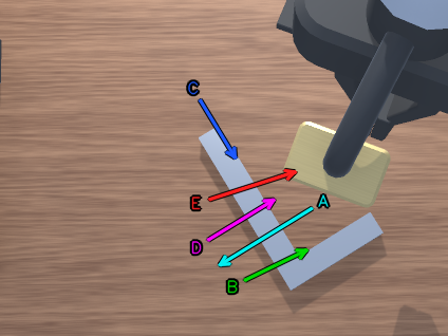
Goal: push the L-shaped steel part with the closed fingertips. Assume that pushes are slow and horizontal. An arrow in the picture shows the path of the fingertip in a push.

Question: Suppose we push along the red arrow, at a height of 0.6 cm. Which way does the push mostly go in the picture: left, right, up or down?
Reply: right

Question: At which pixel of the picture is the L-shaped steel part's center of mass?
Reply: [282, 219]

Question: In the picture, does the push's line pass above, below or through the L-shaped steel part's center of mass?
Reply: Above it

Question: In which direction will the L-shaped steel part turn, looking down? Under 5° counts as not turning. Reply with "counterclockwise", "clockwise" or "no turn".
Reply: clockwise
